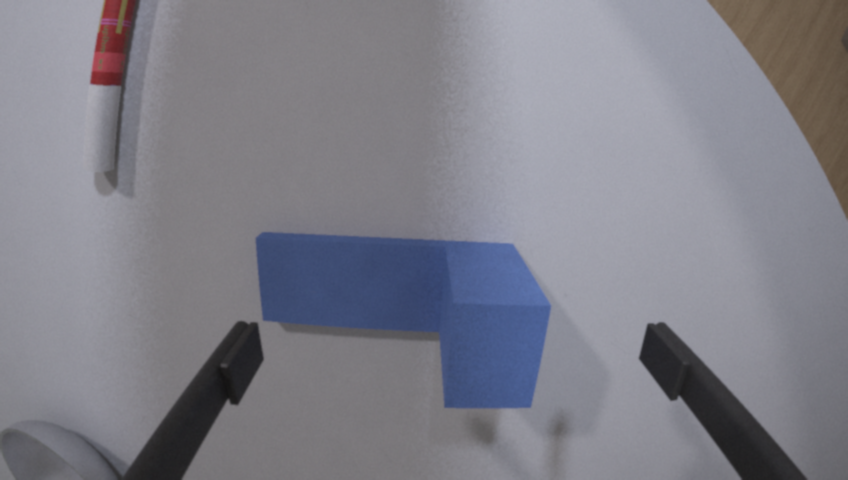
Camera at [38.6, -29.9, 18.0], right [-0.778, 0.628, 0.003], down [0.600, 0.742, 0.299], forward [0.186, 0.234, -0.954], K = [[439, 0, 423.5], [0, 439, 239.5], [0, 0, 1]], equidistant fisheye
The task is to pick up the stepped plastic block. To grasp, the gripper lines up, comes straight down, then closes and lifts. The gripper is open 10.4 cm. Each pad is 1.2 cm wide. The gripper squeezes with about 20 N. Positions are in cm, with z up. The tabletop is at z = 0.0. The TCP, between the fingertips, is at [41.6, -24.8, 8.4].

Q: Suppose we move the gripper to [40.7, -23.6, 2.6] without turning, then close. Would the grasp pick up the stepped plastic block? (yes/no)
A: yes

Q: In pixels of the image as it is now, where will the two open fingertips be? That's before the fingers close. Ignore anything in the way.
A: [349, 274] and [610, 276]

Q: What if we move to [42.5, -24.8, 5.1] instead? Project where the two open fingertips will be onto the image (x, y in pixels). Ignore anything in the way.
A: [275, 306] and [579, 309]

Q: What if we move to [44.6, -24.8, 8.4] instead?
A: [201, 389] and [554, 402]
